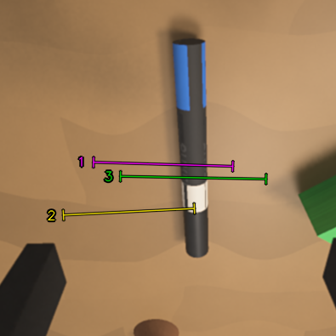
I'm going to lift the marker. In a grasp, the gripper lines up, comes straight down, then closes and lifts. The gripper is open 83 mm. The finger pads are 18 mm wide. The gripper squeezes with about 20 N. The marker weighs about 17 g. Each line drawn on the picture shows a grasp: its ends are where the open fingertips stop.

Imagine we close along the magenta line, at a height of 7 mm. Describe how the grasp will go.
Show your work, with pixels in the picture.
Open fingertips: (93, 162) and (232, 166)
Way in: clear.
The fingers overlap it by 9 mm from their tips.
Width at the pads: 15 mm
Once gripped, the pads press on it head-on.
Weight: about 17 g
Center of mass: (193, 164), 1 mm horizontally from the middle of where it's gripped
The pads can hold that.
Answer: It's held firmly, and lifts cleanly.
